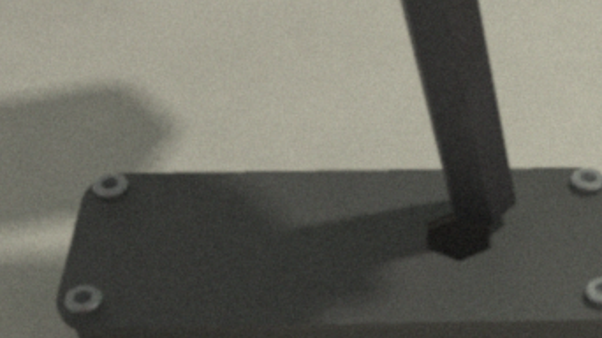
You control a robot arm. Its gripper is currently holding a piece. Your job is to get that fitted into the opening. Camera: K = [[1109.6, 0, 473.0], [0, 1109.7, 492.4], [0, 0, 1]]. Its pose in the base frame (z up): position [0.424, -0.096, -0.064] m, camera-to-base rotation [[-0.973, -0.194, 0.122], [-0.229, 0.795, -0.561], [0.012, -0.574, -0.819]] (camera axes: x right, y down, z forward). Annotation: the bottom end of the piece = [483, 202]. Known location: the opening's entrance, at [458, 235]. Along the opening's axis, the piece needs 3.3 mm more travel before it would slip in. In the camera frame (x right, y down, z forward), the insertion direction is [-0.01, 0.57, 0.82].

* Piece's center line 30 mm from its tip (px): [452, 60]
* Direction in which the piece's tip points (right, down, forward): [0.18, 0.57, 0.81]
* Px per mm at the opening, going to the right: 5.4
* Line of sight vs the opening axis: 48 degrees
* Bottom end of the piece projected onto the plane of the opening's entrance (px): [482, 216]

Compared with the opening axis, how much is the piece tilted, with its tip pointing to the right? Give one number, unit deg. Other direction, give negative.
+11

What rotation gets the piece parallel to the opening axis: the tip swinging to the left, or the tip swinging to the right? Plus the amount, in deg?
Left, 11 degrees

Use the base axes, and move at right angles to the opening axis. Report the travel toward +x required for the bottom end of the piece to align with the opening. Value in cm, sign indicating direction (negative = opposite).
+0.32

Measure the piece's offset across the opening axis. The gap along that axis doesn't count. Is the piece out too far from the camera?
Yes

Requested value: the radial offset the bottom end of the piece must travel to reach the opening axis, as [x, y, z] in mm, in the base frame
[3.2, 6.3, 0.0]

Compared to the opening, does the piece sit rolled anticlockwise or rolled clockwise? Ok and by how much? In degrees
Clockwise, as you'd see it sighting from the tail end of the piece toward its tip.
Anticlockwise, 14 degrees

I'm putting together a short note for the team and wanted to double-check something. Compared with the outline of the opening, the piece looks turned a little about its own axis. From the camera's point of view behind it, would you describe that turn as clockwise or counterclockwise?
Counterclockwise

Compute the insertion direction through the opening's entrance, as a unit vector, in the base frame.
[0.00, 0.00, -1.00]

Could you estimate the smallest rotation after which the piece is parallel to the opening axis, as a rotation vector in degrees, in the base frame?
[2, -11, 0]
